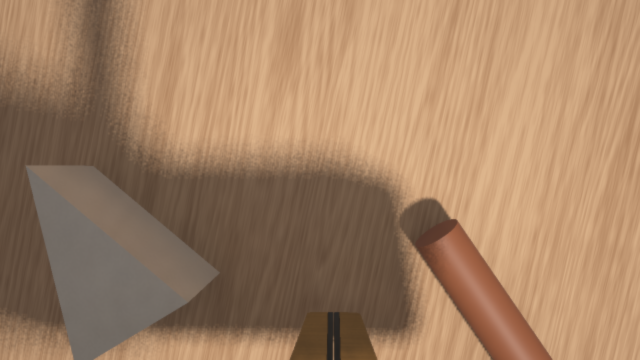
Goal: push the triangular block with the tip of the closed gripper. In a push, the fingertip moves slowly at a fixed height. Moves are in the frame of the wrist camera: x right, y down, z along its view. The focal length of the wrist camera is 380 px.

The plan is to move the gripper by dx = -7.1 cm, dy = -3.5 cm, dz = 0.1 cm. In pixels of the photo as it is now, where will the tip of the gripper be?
[120, 208]

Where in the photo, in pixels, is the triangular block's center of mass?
[125, 265]

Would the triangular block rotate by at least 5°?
Yes

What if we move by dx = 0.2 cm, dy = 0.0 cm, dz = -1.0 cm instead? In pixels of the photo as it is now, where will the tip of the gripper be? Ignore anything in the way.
[340, 327]
